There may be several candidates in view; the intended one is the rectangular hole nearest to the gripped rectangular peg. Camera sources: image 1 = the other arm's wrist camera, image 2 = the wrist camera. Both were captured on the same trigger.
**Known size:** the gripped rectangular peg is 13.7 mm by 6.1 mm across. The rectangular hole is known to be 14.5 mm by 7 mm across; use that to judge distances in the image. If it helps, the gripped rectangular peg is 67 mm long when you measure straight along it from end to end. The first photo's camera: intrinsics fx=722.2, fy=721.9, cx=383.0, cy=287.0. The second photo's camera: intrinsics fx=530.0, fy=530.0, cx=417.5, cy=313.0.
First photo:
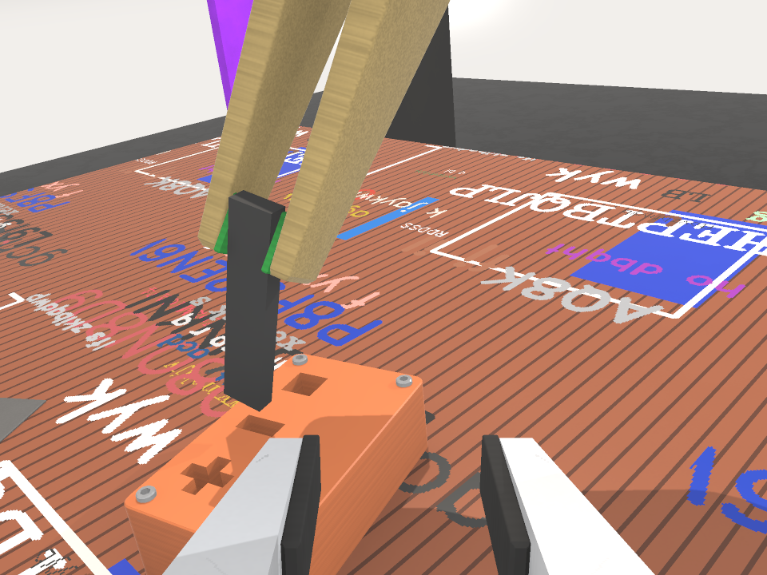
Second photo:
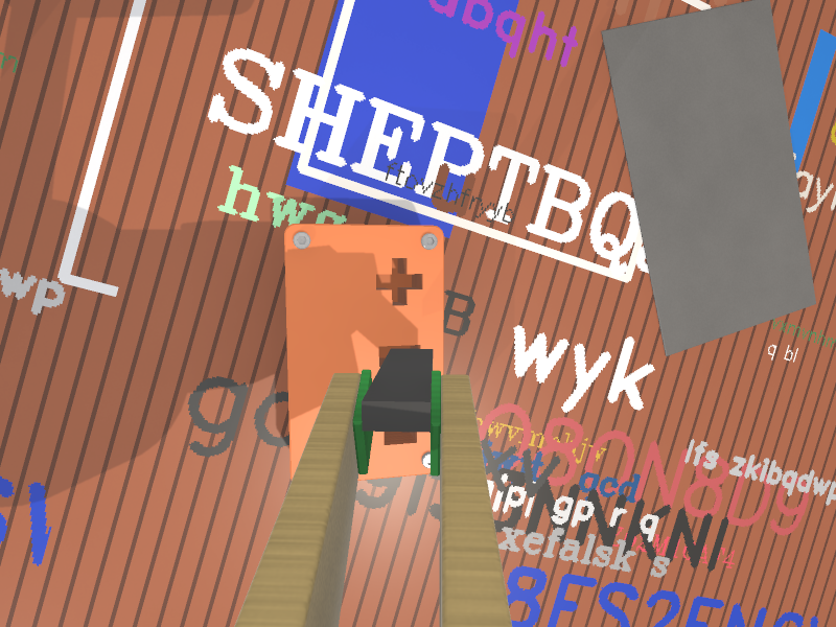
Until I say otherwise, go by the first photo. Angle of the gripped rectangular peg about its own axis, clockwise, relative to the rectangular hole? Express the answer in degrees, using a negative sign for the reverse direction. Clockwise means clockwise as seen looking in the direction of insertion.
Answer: 1
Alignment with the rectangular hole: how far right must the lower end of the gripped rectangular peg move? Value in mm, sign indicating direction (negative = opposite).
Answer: 2.0
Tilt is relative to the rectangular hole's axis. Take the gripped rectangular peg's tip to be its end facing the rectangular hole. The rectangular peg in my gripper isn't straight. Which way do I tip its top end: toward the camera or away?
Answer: Away from the camera.
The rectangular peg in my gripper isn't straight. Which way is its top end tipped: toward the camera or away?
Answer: Toward the camera.
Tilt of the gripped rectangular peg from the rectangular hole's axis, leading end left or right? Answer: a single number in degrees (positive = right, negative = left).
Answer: -11
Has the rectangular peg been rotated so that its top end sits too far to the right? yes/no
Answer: yes
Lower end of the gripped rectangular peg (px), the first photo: (247, 397)
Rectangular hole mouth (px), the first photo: (260, 425)
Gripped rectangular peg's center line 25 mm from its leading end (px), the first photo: (250, 331)
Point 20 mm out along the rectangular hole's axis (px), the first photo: (249, 371)
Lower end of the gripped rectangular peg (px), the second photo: (411, 358)
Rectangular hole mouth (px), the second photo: (400, 355)
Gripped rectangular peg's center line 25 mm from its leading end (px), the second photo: (407, 373)
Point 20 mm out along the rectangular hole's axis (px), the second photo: (412, 366)
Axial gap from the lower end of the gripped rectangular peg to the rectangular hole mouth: 10.8 mm
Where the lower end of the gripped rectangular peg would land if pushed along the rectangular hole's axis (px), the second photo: (405, 352)
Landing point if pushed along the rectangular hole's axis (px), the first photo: (253, 426)
